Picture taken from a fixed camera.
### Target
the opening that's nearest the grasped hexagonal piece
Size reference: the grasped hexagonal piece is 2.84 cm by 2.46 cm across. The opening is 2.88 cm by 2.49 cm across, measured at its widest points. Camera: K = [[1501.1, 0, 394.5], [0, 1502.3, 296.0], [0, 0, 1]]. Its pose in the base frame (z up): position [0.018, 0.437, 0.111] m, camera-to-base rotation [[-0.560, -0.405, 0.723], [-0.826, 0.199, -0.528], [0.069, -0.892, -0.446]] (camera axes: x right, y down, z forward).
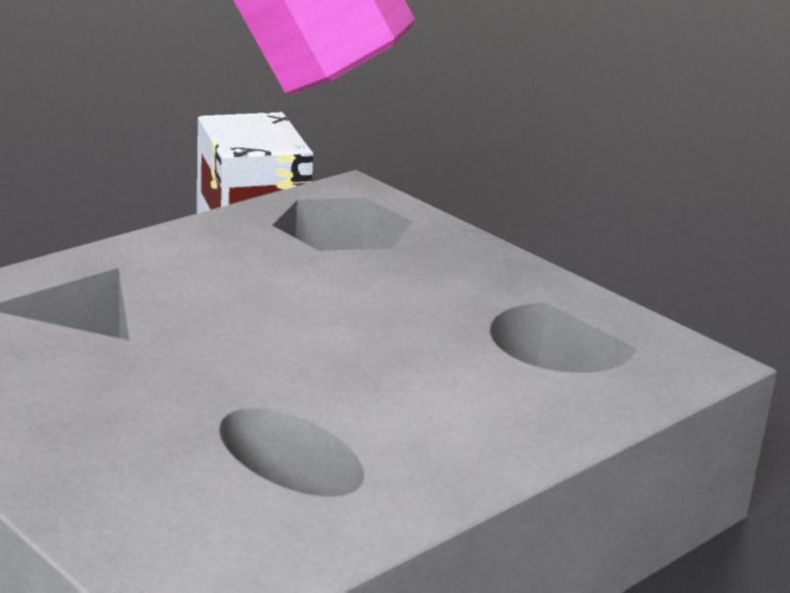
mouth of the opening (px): (343, 223)
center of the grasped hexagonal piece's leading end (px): (353, 61)
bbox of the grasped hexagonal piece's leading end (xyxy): [297, 30, 409, 93]
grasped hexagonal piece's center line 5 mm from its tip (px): (340, 37)
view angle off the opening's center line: 66 degrees
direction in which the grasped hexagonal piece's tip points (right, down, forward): [0.47, 0.84, 0.25]
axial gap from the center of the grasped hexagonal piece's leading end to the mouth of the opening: 34 mm
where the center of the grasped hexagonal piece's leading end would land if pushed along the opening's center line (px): (343, 223)
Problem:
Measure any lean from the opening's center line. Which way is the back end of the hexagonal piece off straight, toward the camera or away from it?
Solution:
Away from the camera, by 11°.
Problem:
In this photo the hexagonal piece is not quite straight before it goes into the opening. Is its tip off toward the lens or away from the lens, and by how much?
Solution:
Toward the lens, 11°
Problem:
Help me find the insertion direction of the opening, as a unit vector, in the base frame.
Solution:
[0.00, 0.00, -1.00]
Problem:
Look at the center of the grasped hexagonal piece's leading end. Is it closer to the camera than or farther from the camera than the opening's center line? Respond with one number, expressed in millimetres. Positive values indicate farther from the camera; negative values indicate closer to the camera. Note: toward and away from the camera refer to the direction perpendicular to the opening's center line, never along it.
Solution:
0
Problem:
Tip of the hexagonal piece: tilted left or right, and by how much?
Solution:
Right by 32°
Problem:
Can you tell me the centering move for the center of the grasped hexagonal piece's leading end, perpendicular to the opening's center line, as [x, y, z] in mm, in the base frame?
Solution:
[0.1, 0.0, 0.0]
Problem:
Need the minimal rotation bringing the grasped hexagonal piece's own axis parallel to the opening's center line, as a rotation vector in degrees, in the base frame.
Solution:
[22, -26, 0]
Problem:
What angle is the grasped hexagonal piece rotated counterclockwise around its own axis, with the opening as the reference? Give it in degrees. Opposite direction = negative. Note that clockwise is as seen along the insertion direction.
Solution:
1
